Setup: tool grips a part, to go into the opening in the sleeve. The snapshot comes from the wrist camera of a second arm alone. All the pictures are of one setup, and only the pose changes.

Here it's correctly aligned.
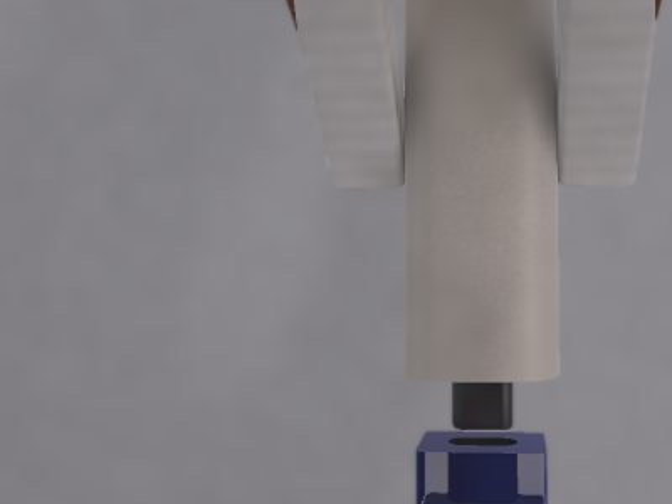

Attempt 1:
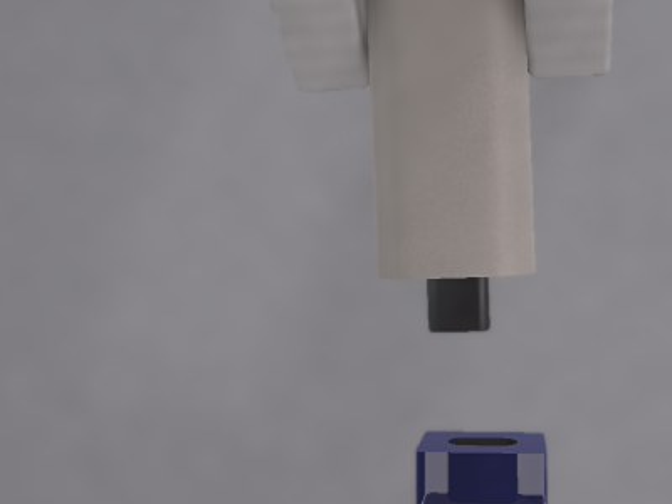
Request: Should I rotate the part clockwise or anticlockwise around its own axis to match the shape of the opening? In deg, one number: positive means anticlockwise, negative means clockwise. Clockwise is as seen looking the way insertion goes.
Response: 0
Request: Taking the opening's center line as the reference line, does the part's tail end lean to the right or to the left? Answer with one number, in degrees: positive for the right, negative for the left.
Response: -2
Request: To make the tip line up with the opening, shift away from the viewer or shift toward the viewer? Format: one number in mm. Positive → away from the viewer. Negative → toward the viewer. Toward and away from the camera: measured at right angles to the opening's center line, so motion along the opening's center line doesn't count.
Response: +3
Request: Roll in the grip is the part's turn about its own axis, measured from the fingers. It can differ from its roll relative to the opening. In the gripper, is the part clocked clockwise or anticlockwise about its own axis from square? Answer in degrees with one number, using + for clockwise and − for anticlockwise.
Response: -2
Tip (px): [459, 330]

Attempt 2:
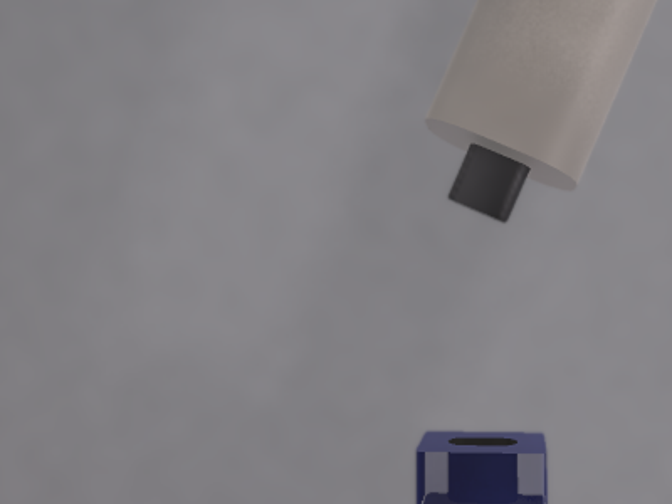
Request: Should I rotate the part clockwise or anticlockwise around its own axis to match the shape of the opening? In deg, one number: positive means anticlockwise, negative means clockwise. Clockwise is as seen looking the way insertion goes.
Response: 0
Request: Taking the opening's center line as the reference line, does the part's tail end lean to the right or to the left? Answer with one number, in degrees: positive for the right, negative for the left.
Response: +24
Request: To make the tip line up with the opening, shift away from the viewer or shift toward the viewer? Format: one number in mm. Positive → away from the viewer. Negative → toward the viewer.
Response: +7
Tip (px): [476, 211]

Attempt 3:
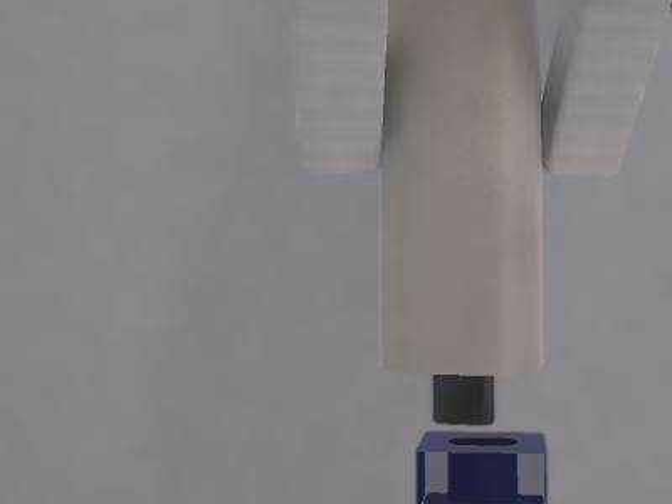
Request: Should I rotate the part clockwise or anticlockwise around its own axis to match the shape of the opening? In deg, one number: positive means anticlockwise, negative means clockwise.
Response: +8
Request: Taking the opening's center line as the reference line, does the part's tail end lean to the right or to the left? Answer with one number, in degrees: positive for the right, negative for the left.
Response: 0
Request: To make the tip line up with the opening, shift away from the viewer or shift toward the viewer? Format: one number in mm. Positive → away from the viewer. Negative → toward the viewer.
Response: +3
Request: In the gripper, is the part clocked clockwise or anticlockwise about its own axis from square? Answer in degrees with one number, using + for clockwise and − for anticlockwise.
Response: +21
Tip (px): [463, 422]
